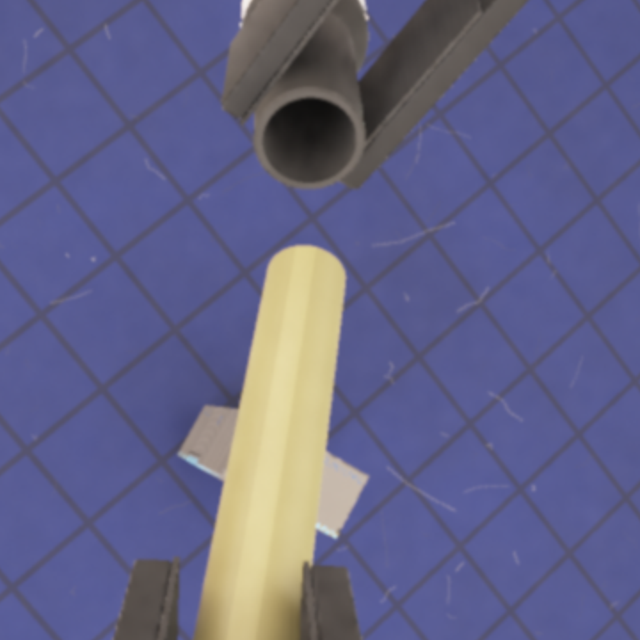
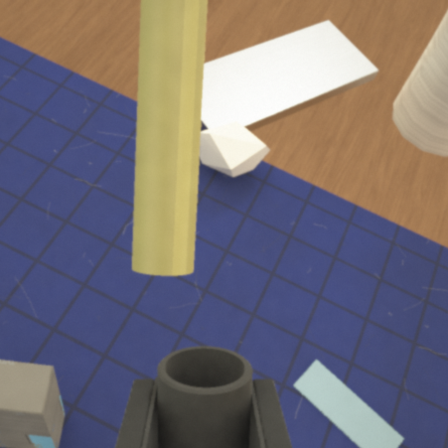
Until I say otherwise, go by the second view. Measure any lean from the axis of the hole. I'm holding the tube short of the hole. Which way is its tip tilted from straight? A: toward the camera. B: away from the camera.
A

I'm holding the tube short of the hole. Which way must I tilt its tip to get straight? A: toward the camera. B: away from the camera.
B

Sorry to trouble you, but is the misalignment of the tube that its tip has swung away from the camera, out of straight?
No

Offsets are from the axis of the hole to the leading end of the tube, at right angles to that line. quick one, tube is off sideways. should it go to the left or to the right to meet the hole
to the right

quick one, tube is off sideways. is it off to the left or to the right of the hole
to the left

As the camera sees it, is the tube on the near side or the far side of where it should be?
the far side

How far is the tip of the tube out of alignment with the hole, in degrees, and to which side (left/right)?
3 degrees, left

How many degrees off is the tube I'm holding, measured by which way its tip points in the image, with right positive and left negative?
-3°
